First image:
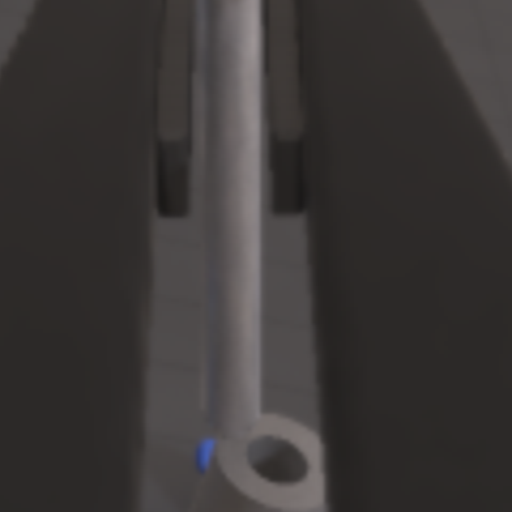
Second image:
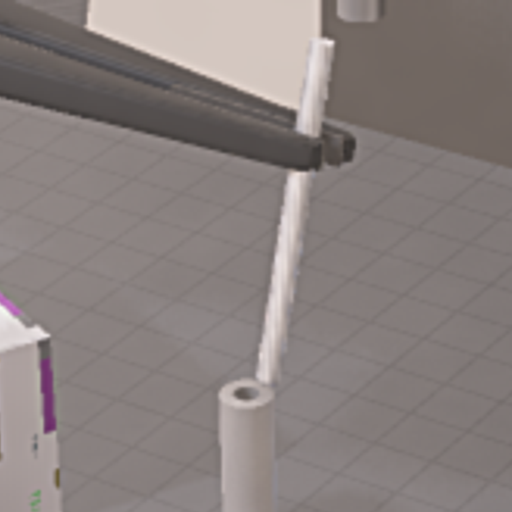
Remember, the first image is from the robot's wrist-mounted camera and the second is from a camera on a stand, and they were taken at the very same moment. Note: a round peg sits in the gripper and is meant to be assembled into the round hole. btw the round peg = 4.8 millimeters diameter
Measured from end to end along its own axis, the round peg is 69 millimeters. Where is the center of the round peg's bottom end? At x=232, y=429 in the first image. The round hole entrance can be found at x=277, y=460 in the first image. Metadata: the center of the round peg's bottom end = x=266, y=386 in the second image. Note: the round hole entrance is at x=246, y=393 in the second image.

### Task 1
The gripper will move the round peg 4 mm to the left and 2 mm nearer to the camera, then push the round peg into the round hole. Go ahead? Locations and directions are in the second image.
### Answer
Not yet. Tilt the round peg's back end 10.1 degrees to the left and 12.8 degrees nearer to the camera, pivoting on its lower end. Then make that move, and guide it straight in.
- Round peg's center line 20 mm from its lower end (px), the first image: x=230, y=230
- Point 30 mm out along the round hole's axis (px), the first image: x=387, y=166
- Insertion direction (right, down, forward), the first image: [-0.28, 0.89, 0.37]
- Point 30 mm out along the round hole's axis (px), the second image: x=242, y=257
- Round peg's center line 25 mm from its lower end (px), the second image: x=286, y=264
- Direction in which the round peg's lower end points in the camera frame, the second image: [-0.14, 0.91, 0.40]
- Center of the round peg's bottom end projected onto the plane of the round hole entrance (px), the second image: x=266, y=388
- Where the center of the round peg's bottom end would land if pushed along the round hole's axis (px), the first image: x=231, y=432
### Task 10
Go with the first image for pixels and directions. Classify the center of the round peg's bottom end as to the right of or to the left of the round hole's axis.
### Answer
Left
